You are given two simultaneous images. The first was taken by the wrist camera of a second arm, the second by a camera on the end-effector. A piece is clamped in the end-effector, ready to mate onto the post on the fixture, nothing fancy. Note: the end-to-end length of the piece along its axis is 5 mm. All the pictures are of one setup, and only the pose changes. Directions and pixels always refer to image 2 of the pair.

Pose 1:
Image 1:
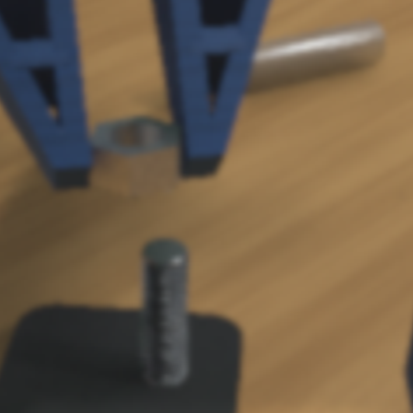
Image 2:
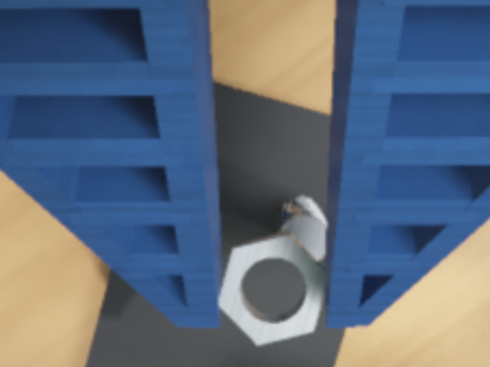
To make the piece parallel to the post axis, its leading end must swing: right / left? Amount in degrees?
0°
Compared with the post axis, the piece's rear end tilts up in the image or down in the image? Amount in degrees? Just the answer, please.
3° up
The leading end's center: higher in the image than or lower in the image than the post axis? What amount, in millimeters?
2.7 mm lower
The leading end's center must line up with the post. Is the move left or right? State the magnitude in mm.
3.6 mm right
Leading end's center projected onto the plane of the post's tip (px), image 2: (273, 263)

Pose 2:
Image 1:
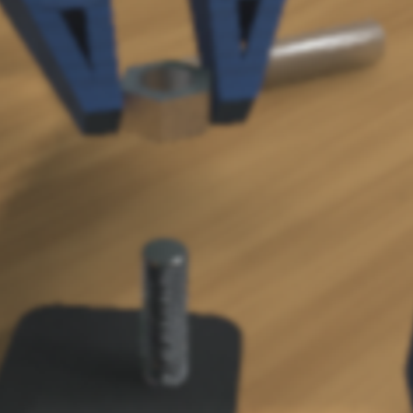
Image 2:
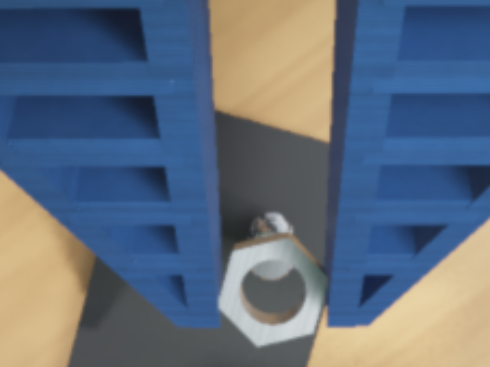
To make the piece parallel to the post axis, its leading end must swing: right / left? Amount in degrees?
0°
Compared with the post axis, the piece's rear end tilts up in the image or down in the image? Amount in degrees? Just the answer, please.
0°
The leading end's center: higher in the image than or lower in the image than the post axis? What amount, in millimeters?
0.1 mm lower
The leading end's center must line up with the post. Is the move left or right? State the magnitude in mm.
0.2 mm left
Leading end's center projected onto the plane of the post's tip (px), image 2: (272, 256)

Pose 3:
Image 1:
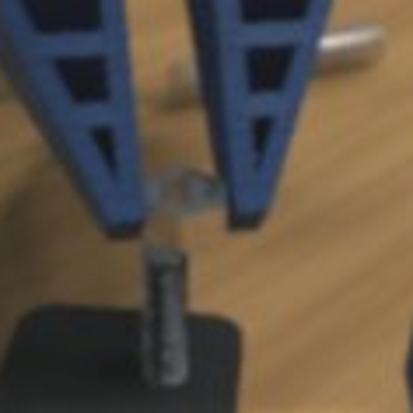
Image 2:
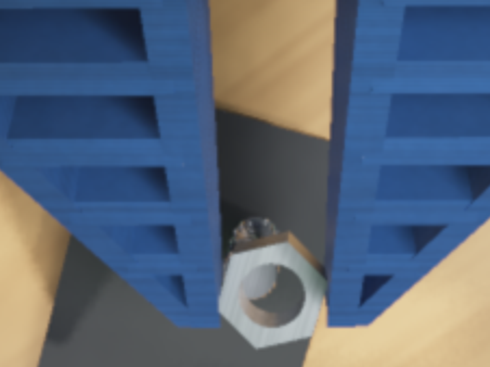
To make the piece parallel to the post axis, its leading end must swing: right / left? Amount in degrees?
1° left
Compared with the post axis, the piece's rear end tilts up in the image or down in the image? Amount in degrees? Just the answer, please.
2° down
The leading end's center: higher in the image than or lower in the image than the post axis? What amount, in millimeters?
0.2 mm lower
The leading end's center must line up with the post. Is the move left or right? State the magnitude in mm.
2.6 mm left
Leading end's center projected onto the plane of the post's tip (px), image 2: (274, 275)

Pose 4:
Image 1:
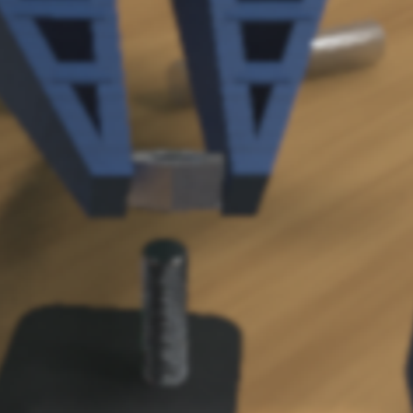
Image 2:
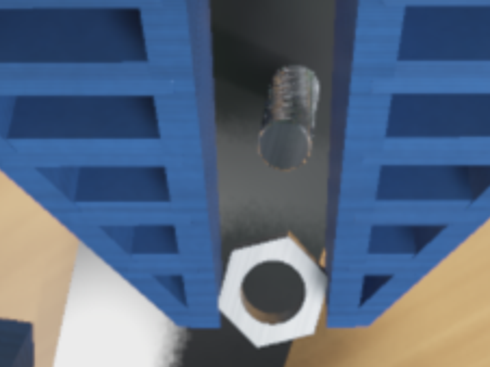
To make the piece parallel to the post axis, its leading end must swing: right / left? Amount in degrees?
1° right
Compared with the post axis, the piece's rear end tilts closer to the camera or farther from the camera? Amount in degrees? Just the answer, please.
20° closer
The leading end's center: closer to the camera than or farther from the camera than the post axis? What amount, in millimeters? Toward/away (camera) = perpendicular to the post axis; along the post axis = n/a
9.9 mm farther
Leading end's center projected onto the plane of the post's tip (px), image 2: (281, 228)
